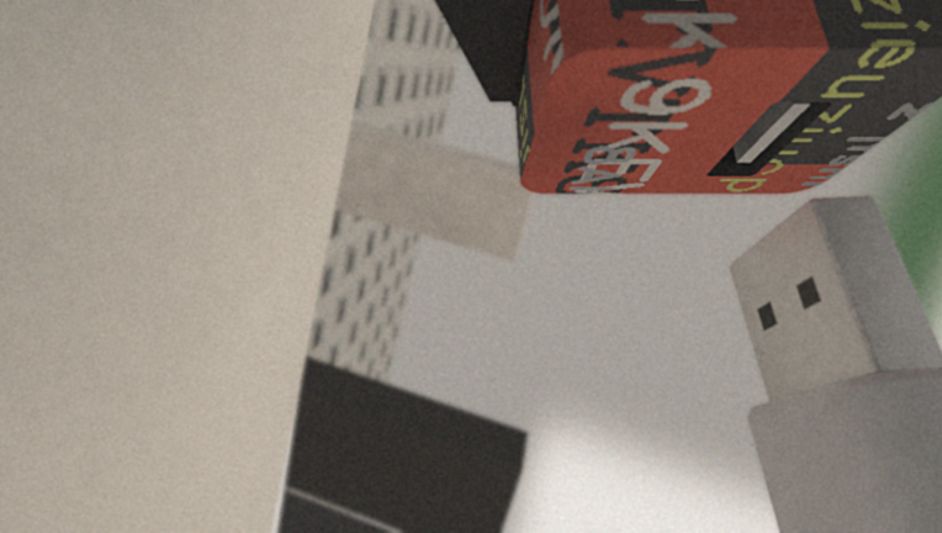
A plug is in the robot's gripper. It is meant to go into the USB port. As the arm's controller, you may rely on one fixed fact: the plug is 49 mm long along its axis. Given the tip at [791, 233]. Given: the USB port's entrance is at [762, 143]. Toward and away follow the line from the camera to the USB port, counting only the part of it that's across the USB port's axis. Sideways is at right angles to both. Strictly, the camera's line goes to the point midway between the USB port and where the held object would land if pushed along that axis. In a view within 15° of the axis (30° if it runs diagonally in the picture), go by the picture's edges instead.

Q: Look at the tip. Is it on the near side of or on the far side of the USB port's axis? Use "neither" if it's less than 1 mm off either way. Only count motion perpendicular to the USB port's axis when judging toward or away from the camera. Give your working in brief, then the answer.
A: Tip at [791, 233], USB port at [762, 143]
Gap along the axis ≈ 10.7 mm
Pushed straight in, it lands at [760, 117]
Its miss has a component of 25.2 px to the near side
Scale that way ≈ 5.4 px/mm
Offset = 25.2 / 5.4 = 4.7 mm
So: near side
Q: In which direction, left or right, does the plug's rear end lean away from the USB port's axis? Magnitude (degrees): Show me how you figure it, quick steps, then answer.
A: Tip at [791, 233]
20 mm back along its center line: [896, 523]
If it were straight, that would be at [868, 523]
The difference has a component of 27.5 px right
At about 19.77 px/mm, that's 27.5 / 19.77 = 1.4 mm
Its rear end leans asin(1.4 / 20) = 4° that way, so its tip points left
So: right, 4 degrees
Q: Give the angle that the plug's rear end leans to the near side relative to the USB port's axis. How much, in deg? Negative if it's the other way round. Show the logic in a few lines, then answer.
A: Tip at [791, 233]
20 mm back along its center line: [896, 523]
If it were straight, that would be at [868, 523]
The difference has a component of 0.4 px to the near side
At about 1.33 px/mm, that's 0.4 / 1.33 = 0.3 mm
Its rear end leans asin(0.3 / 20) = 1° that way, so its tip points to the far side
So: 1
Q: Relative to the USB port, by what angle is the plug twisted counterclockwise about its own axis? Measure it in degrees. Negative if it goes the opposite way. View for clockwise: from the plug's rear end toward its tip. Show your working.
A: Across its tip, its midline runs from [763, 235] to [820, 232]
Matched to the USB port, that would run from [763, 235] to [820, 232]
So it's rolled about 0°
So: 0
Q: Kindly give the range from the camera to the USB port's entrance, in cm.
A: 6.0 cm
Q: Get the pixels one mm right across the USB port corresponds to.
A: 12.8
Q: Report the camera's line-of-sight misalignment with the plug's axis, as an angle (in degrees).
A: 70 degrees
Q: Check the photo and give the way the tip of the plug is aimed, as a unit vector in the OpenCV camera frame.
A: [-0.05, -0.90, 0.43]
